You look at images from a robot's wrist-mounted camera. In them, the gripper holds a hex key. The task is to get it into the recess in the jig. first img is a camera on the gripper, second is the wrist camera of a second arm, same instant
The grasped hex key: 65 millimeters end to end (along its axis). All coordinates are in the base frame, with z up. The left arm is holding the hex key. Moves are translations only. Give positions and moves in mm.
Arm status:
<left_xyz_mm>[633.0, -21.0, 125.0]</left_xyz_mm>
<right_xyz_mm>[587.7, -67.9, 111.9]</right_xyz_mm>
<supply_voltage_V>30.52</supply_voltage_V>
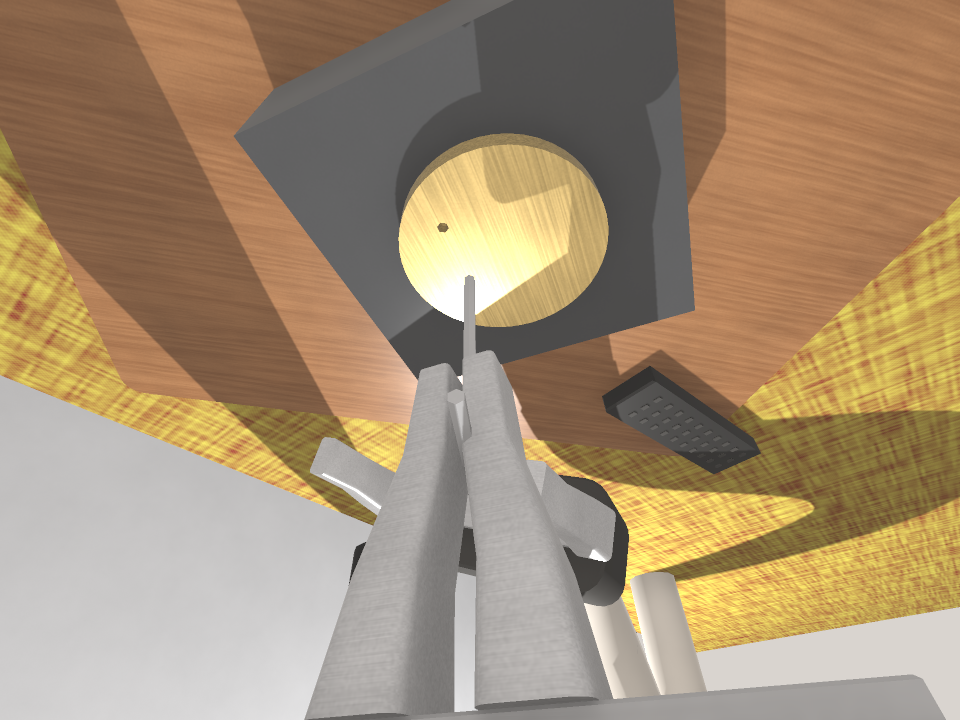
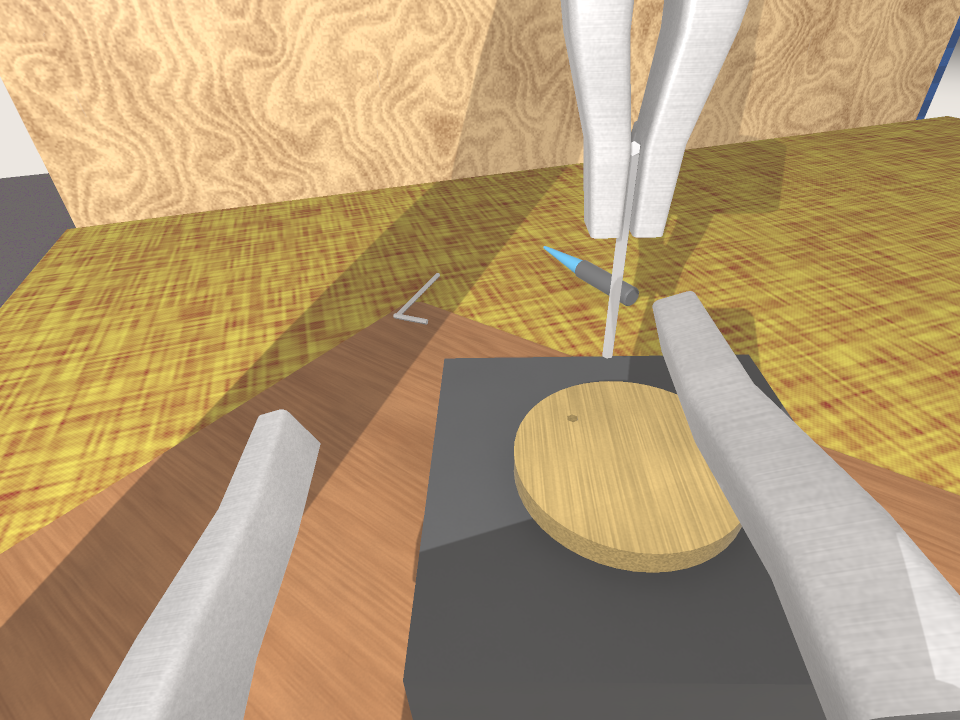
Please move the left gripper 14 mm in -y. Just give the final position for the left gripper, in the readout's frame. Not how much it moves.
[633.0, -35.0, 125.0]
